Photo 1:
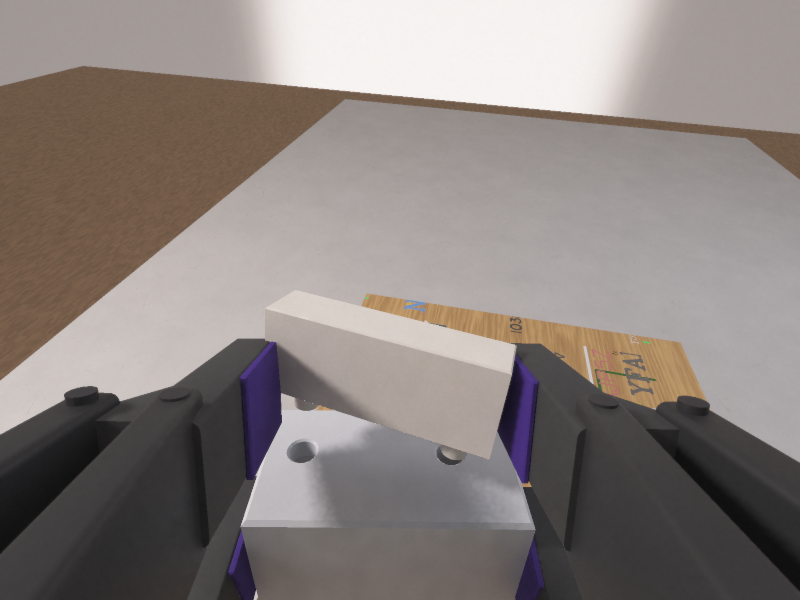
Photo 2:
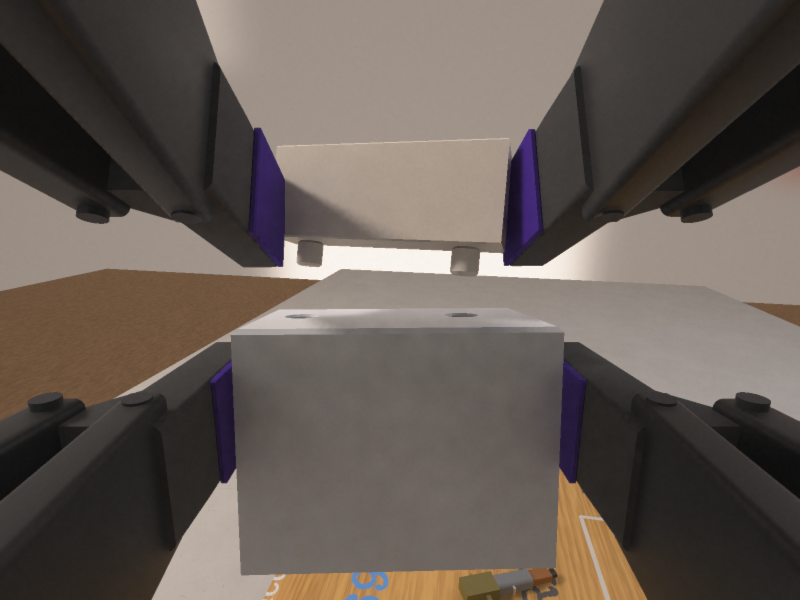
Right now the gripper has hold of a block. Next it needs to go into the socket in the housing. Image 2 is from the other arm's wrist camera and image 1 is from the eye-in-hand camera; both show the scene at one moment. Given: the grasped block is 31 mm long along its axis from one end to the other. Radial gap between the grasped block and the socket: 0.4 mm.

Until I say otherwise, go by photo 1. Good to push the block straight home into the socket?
No. Swing the block's rear end 5° left and 6° towards the camera, pivoting on its leading end. Roll it 19° counterclockwise, as seen from its rear end. Shift the block 2 mm away from the camera. Then slide it straight in.

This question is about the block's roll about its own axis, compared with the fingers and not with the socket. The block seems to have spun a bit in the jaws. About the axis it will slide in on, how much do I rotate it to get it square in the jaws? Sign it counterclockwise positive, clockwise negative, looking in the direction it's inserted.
19°

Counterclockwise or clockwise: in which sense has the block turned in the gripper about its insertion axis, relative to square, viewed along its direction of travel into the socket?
Clockwise
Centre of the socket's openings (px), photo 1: (376, 451)
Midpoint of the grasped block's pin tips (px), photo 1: (376, 427)
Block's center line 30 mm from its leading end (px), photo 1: (389, 328)
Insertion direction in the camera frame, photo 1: [-0.02, 0.87, 0.50]
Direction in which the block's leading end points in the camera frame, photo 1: [-0.12, 0.91, 0.40]
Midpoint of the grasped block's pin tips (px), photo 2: (382, 270)
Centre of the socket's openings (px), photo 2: (382, 315)
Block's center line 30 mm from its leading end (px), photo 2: (392, 155)
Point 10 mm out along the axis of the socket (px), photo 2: (381, 278)
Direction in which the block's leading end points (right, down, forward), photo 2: [-0.09, 1.00, -0.01]
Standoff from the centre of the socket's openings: 12 mm
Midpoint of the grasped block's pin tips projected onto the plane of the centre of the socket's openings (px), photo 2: (382, 316)
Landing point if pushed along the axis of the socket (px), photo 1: (376, 458)

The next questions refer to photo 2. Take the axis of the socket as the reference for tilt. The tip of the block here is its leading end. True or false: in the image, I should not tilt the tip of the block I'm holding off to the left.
True

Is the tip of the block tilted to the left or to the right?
The tip is tilted to the left.
